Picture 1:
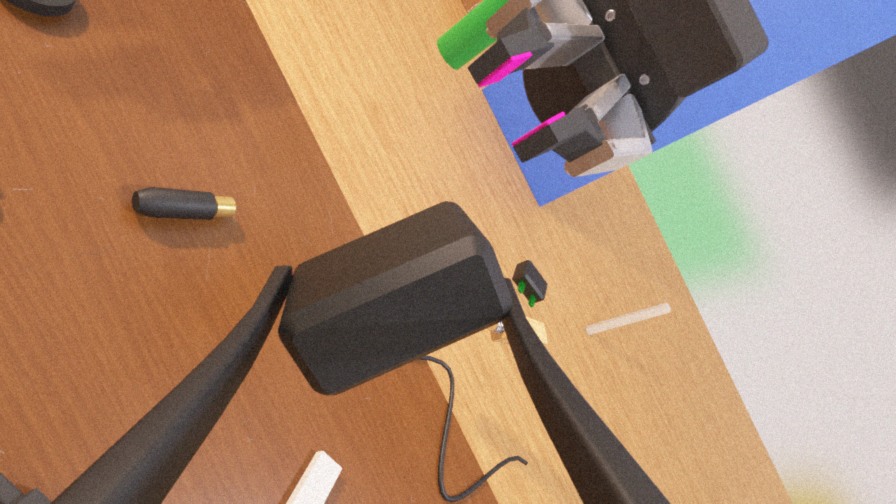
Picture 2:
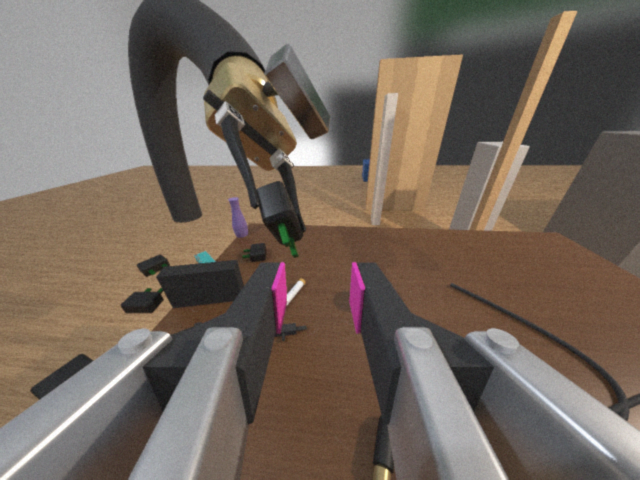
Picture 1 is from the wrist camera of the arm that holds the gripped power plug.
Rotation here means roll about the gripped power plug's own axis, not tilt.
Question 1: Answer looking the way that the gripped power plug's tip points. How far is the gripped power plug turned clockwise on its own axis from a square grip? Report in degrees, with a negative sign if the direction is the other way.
-26
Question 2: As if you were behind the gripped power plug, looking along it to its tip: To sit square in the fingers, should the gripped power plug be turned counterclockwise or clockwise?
Clockwise
